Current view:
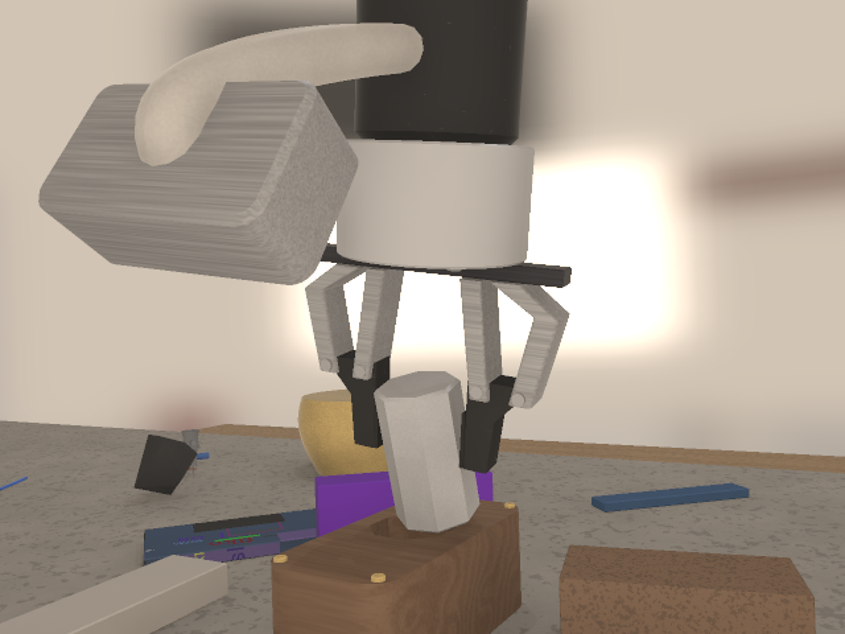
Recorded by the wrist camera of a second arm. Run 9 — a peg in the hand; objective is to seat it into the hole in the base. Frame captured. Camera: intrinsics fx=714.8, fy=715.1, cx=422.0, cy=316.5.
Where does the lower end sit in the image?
(438, 512)
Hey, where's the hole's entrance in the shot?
(412, 526)
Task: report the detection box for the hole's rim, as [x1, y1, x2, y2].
[369, 514, 455, 539]
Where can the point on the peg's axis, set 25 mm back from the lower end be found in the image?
(428, 453)
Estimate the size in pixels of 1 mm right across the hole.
2.6
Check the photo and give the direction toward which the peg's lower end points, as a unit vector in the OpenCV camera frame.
[0.16, 0.96, 0.23]
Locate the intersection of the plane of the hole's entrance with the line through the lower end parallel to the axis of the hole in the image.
(438, 522)
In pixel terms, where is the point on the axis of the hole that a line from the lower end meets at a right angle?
(412, 515)
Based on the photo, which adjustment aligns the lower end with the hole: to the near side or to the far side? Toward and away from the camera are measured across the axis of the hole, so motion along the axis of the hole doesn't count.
Near side
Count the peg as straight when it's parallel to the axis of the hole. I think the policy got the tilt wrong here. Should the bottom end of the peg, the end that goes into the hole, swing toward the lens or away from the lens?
toward
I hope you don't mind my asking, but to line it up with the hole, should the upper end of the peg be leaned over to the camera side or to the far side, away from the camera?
Far side
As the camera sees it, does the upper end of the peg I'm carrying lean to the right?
No
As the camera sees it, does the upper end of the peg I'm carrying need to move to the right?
Yes
